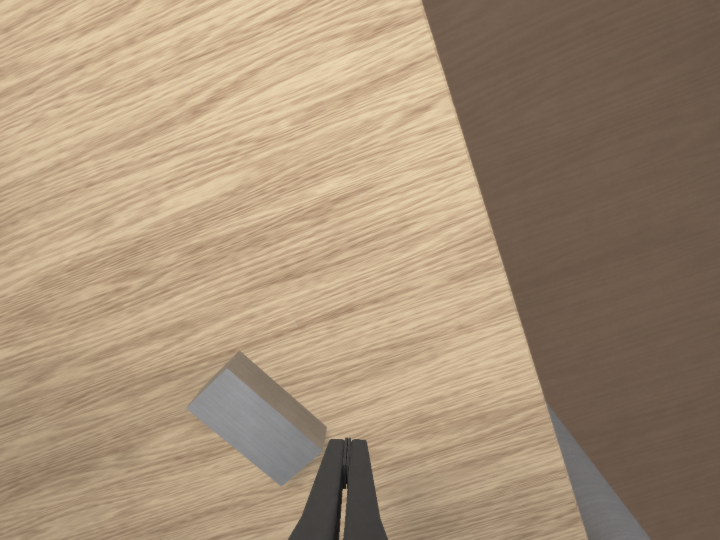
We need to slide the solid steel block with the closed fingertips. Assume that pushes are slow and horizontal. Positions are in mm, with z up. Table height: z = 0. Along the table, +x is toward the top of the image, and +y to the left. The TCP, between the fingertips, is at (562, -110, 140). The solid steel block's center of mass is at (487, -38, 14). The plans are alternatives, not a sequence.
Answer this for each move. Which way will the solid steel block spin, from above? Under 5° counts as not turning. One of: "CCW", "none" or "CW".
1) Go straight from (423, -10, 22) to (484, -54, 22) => CCW
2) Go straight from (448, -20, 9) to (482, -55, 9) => CCW
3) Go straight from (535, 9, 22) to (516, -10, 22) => none
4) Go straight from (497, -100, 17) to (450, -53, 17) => CW
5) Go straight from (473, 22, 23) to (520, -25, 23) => CW
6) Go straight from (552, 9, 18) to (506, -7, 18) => CCW
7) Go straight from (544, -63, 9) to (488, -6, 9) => CCW
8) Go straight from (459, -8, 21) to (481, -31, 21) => none
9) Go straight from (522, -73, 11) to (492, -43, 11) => none
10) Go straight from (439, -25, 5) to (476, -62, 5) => CCW
